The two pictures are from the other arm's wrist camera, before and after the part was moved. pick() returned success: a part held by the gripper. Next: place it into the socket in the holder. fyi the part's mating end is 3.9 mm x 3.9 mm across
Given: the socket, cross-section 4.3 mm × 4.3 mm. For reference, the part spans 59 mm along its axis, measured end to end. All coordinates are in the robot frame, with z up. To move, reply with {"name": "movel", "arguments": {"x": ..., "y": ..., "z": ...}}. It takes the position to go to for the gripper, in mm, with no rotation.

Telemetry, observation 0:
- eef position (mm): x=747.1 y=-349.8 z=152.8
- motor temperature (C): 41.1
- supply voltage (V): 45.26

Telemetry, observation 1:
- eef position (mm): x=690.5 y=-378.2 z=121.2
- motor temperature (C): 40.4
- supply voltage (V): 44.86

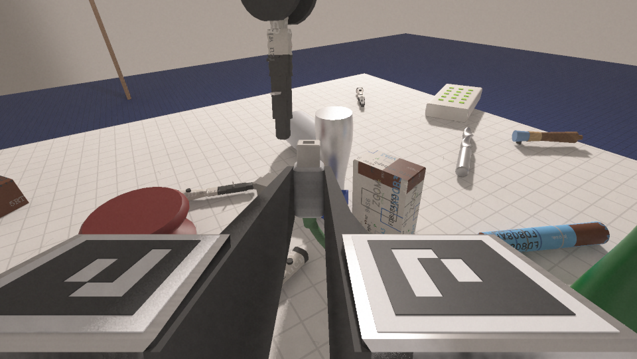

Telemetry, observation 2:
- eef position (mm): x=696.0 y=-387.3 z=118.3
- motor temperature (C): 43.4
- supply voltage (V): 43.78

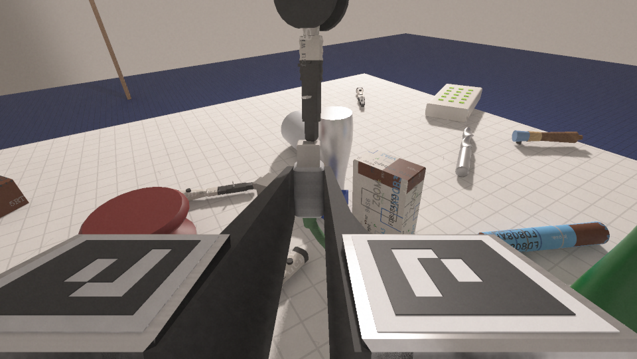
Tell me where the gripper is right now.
x=696.0 y=-387.3 z=118.3
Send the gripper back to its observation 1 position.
{"name": "movel", "arguments": {"x": 690.5, "y": -378.2, "z": 121.2}}
